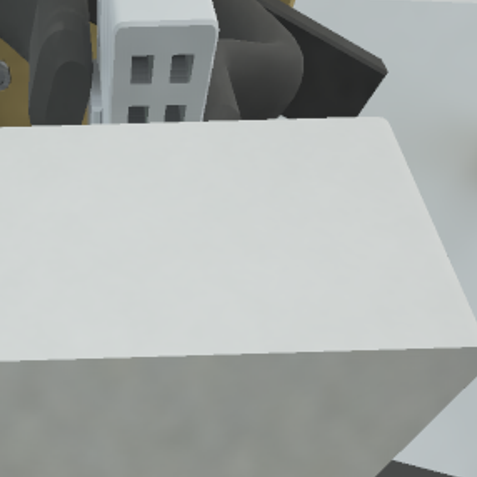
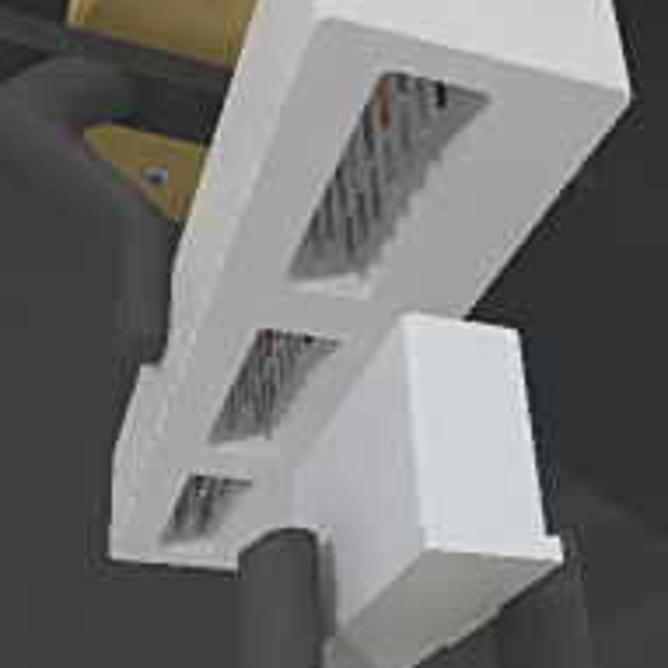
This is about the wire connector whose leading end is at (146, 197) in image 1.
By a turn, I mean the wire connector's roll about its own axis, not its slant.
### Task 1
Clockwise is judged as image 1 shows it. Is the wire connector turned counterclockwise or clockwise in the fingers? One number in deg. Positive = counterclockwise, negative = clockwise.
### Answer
20
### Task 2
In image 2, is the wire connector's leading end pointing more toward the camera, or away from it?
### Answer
away
